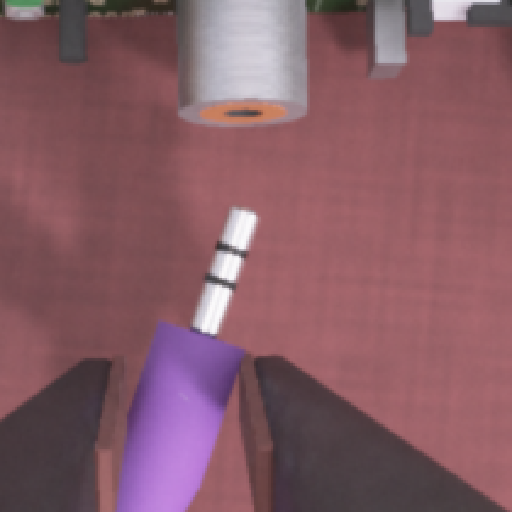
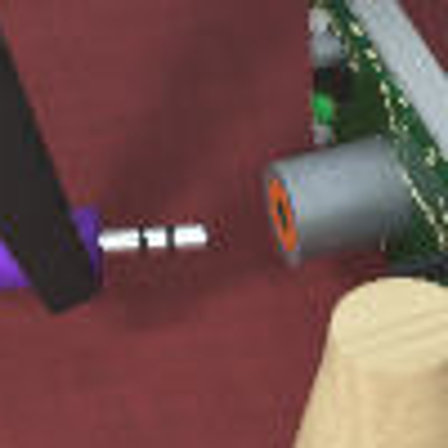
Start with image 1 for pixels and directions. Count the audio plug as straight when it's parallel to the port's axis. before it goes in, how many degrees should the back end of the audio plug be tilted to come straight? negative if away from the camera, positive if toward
+2°
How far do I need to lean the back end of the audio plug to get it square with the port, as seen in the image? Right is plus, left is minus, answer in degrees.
20°
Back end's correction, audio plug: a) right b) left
a
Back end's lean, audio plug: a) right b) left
b
